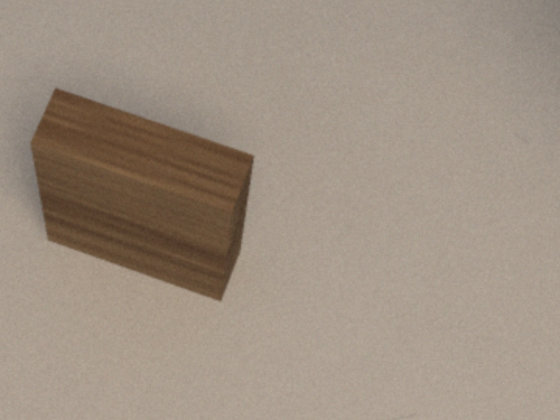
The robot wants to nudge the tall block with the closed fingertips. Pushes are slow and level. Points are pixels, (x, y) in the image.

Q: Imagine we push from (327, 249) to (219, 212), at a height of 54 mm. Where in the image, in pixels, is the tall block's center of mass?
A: (143, 201)

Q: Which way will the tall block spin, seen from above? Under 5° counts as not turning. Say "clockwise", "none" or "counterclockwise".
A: none
